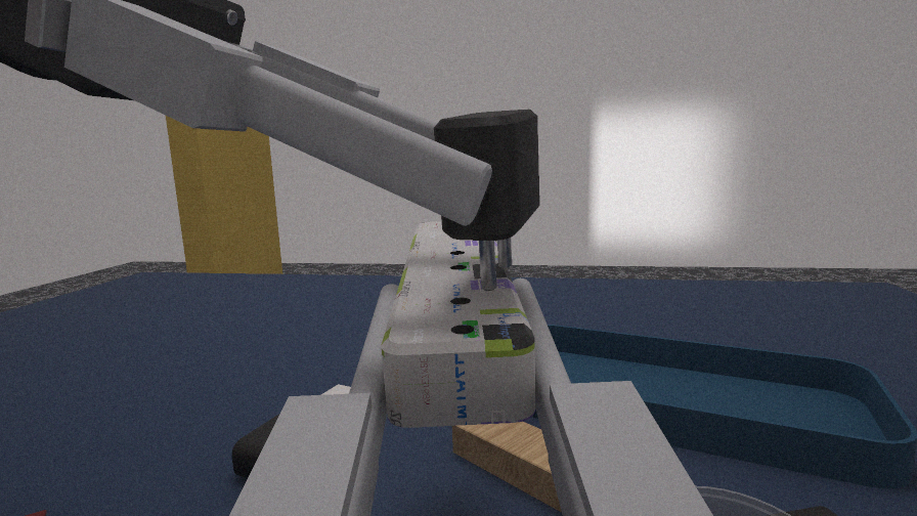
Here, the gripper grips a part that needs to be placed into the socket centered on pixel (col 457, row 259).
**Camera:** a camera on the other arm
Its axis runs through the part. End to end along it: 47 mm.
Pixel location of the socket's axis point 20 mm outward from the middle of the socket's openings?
[455, 202]
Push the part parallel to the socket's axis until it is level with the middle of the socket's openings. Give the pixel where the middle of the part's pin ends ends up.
[497, 279]
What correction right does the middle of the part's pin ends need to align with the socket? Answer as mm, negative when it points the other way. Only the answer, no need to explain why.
-13
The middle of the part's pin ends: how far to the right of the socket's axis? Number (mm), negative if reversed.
13
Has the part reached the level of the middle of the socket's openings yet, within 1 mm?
yes
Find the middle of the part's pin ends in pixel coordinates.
[497, 277]
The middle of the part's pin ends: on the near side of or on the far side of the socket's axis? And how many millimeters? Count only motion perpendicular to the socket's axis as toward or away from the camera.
24 mm to the near side
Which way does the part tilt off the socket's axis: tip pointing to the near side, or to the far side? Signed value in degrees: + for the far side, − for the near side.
2
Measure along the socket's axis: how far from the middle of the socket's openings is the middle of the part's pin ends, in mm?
1 mm
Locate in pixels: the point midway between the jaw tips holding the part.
[507, 190]
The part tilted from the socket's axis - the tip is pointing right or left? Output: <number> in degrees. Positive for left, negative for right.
-2
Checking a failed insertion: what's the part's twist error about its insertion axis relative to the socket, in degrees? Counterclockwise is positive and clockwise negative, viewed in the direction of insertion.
-20°
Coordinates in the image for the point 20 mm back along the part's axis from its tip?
[494, 211]
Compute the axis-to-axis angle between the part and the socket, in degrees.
3
